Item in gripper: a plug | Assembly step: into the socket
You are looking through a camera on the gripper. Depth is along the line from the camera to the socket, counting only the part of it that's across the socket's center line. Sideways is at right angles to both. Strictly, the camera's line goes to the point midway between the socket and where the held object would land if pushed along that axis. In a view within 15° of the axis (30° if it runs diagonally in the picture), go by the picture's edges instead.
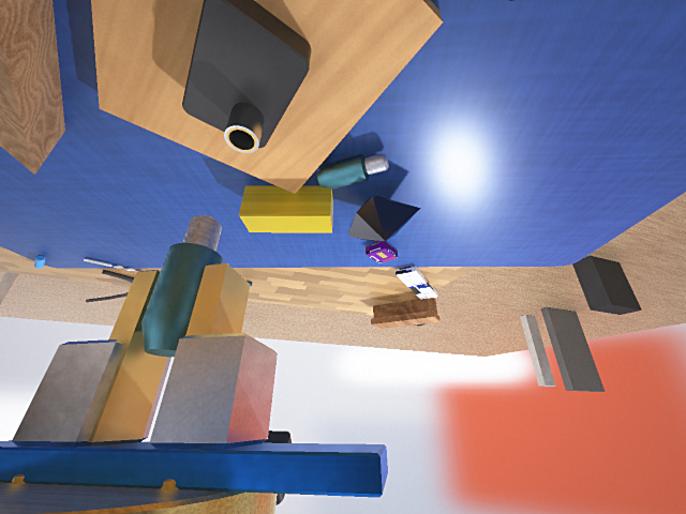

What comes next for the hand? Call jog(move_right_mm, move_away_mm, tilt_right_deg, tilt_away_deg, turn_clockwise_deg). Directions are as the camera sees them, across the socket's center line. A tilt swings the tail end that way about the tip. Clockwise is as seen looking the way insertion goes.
jog(4.0, 2.1, 1, 3, 0)

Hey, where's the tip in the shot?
[207, 221]

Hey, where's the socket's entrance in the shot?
[241, 140]

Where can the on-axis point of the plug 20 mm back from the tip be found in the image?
[191, 273]

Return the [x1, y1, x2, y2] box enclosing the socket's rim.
[228, 129, 254, 150]

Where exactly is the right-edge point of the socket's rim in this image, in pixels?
[254, 145]

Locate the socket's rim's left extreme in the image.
[229, 134]

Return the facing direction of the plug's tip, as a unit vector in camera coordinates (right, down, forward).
[0.00, -0.86, 0.51]

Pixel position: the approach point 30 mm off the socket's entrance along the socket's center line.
[227, 195]

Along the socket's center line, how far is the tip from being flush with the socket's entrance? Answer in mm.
44.8 mm

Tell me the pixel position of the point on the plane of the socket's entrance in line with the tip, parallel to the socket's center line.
[233, 132]
